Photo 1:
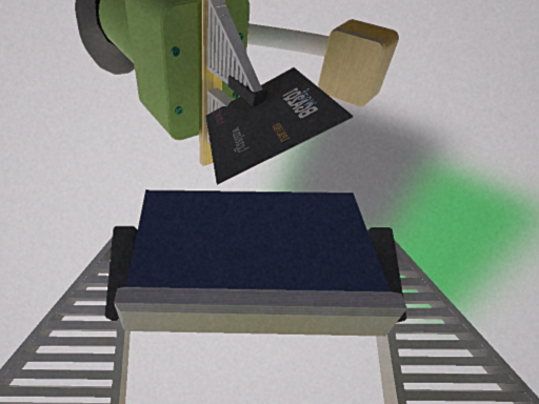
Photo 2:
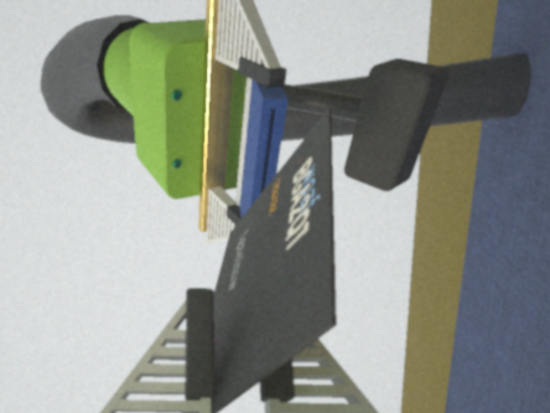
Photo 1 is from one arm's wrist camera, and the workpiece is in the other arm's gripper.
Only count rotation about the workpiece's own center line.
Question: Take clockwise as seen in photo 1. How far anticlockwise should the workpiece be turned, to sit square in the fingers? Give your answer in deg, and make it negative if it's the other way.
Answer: -27
